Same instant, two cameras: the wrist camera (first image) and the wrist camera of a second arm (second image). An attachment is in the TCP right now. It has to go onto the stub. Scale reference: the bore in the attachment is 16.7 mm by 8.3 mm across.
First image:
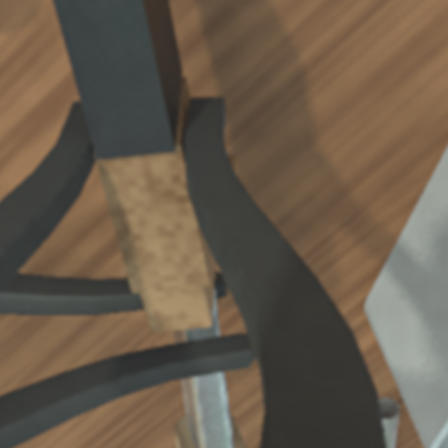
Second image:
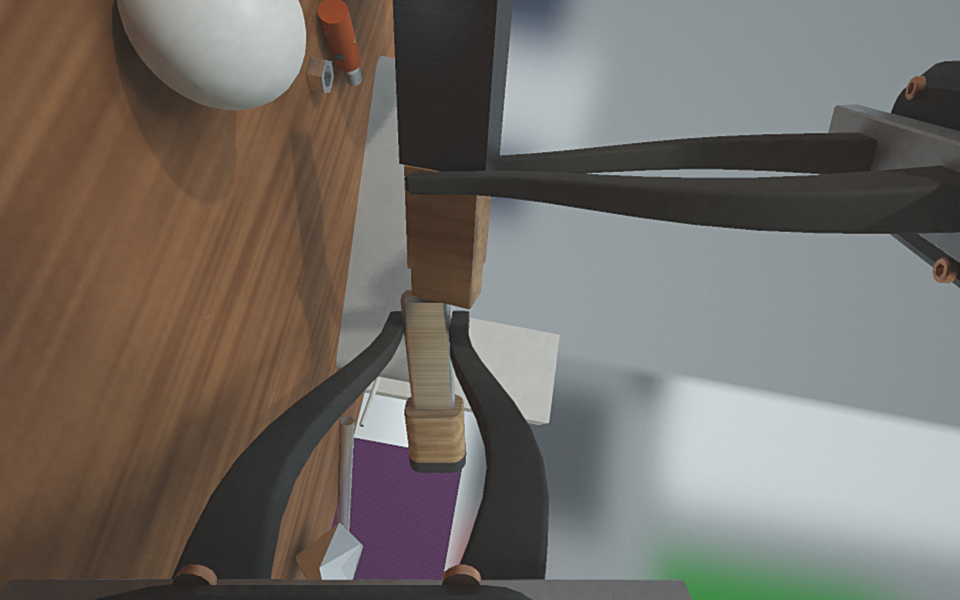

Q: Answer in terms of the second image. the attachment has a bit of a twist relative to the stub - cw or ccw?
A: cw
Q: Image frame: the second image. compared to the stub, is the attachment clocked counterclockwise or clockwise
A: clockwise
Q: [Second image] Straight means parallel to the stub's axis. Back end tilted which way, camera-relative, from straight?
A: Toward the camera.
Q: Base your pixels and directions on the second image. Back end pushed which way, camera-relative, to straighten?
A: Away from the camera.
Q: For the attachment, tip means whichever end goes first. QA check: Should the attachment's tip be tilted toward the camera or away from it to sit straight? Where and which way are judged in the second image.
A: The tip should be tilted 5.0° toward the camera.
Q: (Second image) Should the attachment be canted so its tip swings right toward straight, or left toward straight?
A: Right
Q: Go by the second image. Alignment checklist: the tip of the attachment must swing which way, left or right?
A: right
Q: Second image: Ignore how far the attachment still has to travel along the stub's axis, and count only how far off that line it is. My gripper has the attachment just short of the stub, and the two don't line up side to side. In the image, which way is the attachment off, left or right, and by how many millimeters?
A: Right, 7.2 mm
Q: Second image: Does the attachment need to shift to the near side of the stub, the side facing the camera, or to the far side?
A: far
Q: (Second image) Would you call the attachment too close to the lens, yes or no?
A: Yes
